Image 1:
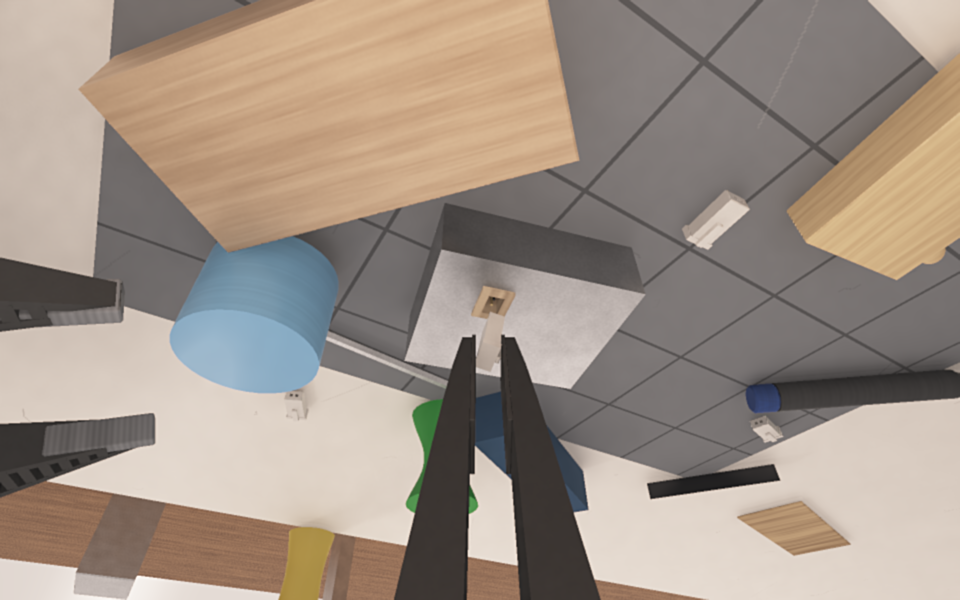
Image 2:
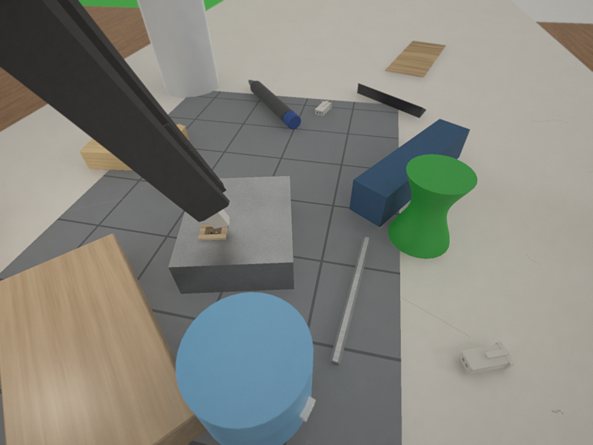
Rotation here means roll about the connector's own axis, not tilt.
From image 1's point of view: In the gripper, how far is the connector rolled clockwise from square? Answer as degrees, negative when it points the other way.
+18
